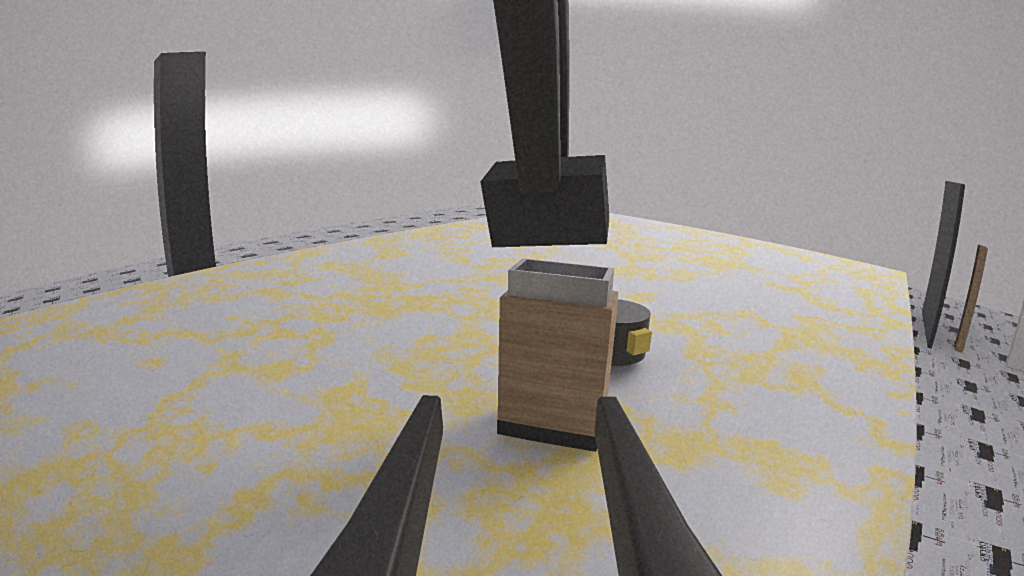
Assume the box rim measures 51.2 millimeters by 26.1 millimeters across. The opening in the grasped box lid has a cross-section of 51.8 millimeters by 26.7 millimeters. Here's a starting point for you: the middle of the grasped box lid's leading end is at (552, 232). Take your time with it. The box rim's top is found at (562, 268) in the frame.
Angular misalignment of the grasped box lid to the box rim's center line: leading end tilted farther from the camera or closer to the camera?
farther
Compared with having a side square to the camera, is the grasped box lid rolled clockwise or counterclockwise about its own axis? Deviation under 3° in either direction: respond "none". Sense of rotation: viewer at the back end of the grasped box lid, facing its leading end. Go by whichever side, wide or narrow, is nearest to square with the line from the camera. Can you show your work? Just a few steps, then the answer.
Across its leading end, its midline runs from (499, 234) to (608, 230)
Square to the camera, that would run from (497, 239) to (607, 226)
So it's rolled about 11° clockwise
Answer: clockwise
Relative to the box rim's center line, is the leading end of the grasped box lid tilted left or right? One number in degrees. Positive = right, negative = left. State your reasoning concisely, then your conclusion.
Leading end at (552, 232)
20 mm back along its center line: (548, 194)
If it were straight, that would be at (554, 192)
The difference has a component of 6.0 px left
At about 2.09 px/mm, that's 6.0 / 2.09 = 2.9 mm
Its back end leans asin(2.9 / 20) = 8° that way, so its leading end points right
Answer: 8
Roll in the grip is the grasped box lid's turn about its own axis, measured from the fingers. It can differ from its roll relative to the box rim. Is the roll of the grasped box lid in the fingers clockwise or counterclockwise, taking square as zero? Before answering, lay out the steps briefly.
Across its leading end, its midline runs from (499, 234) to (608, 230)
Square in the fingers, that would run from (498, 235) to (608, 229)
So it's rolled about 2° clockwise
Answer: clockwise
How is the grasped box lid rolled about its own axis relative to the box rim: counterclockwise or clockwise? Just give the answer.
counterclockwise
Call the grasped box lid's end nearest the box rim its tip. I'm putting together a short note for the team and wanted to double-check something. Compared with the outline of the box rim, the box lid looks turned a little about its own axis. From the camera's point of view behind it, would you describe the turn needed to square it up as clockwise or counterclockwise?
Clockwise
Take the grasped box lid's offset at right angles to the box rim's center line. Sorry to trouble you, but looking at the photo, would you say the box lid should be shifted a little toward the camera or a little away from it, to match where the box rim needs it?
away
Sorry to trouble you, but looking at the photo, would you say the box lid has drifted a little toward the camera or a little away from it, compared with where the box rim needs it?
toward
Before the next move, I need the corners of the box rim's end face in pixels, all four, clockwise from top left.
(508, 269), (522, 258), (614, 267), (608, 280)
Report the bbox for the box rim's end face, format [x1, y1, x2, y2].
[508, 258, 614, 280]
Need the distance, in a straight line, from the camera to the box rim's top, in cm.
26.5 cm
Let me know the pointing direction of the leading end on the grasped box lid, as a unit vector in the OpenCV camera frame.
[0.14, 0.85, 0.50]
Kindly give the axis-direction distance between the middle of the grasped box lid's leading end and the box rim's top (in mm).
20.8 mm
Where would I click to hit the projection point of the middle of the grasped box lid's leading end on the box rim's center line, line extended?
(564, 229)
